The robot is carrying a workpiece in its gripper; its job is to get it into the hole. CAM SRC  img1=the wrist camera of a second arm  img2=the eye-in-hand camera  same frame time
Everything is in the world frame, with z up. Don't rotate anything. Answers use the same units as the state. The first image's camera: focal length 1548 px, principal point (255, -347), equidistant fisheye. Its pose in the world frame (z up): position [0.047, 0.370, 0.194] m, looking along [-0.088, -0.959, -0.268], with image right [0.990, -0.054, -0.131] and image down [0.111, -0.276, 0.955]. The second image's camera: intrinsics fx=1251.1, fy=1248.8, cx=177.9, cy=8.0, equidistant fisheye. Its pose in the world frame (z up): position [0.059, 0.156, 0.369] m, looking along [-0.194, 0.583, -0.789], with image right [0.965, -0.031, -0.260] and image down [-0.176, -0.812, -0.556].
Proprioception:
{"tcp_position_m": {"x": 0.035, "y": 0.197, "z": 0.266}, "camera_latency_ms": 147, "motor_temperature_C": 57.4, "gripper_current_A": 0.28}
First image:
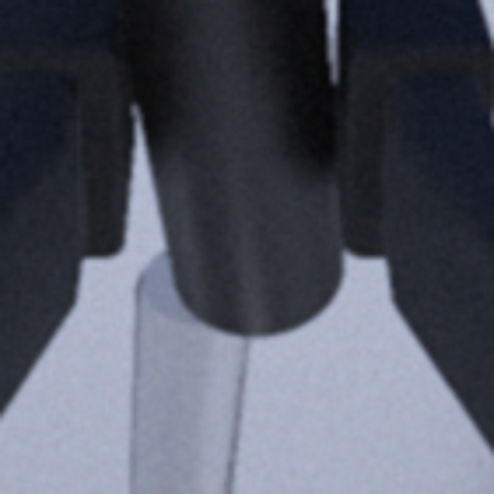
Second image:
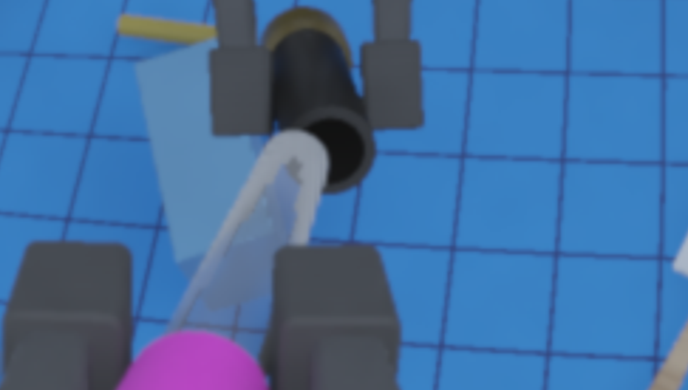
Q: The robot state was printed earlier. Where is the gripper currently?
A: {"x": 0.035, "y": 0.197, "z": 0.266}
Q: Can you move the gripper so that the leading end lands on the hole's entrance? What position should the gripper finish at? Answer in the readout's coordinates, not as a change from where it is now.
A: {"x": 0.040, "y": 0.199, "z": 0.263}
